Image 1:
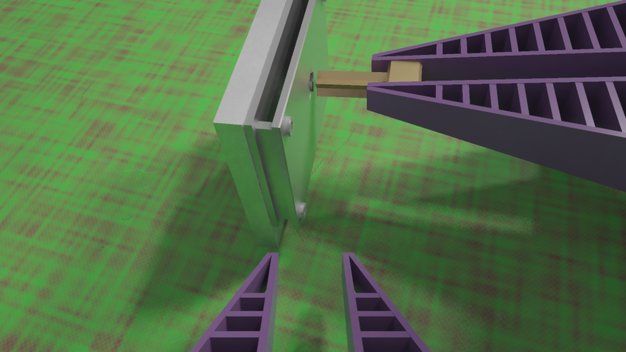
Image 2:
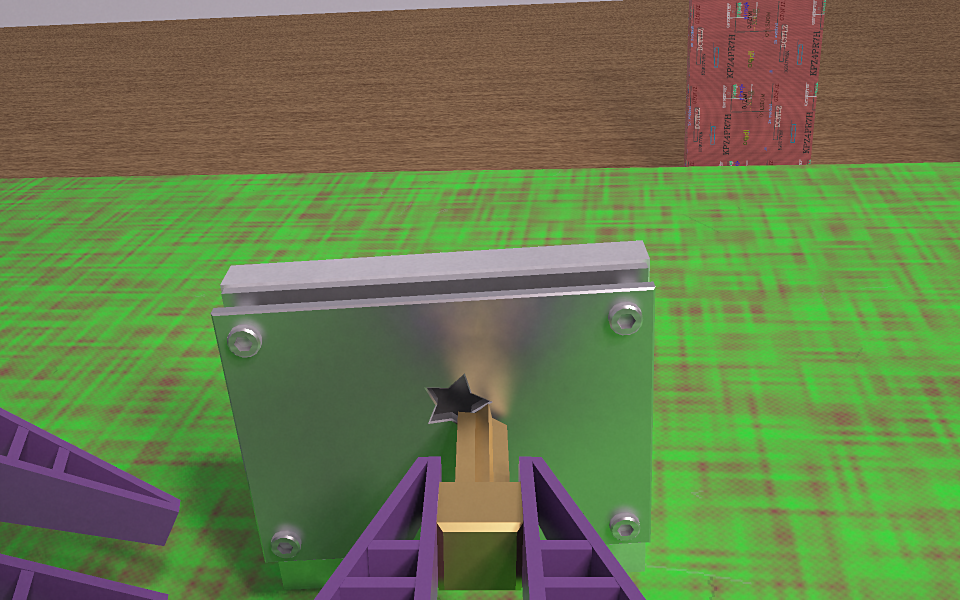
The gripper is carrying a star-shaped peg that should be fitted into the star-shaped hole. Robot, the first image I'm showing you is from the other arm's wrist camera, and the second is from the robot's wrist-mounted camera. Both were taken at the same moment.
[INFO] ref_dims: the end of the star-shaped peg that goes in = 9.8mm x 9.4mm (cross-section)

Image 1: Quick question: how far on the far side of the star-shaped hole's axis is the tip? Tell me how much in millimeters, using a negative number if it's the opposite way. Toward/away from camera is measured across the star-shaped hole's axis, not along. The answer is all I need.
6.0

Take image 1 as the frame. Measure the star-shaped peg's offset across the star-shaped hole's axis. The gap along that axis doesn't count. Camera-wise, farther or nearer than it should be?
Farther

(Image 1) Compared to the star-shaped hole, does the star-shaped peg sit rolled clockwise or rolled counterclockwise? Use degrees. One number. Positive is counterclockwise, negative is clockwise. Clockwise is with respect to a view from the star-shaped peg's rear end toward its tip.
-4

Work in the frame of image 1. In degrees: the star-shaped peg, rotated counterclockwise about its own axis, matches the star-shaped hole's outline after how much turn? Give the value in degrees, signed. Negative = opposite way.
4

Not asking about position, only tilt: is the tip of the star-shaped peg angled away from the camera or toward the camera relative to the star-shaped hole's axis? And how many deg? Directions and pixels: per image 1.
away, 1°

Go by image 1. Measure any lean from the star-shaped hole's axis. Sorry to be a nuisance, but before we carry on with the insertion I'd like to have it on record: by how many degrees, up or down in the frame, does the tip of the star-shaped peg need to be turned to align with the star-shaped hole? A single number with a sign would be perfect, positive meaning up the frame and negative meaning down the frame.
+2°
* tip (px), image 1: (317, 83)
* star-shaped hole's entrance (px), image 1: (311, 82)
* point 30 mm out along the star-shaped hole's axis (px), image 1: (391, 87)
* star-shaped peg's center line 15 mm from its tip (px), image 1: (356, 84)
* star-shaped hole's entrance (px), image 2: (455, 404)
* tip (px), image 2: (480, 425)
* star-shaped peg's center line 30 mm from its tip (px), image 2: (480, 524)
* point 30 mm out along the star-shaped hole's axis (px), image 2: (452, 505)
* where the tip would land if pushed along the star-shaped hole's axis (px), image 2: (479, 420)
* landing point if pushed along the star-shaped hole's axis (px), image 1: (313, 82)
